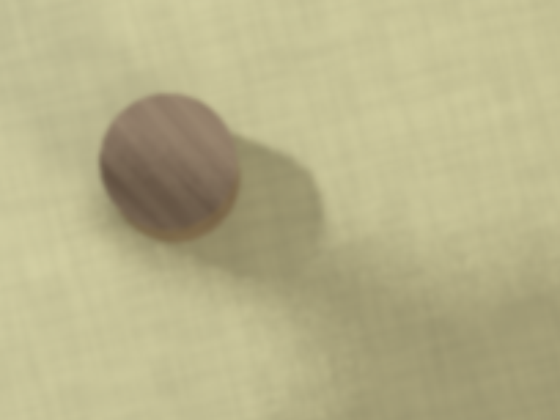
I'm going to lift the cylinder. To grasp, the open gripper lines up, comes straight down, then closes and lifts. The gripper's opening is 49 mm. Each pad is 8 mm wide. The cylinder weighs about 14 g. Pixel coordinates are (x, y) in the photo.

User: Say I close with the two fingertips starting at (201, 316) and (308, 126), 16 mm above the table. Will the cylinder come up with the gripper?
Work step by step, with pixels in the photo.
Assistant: Way in: clear.
Between the pads: nothing. They close 3 mm to the side of it.
Answer: No.
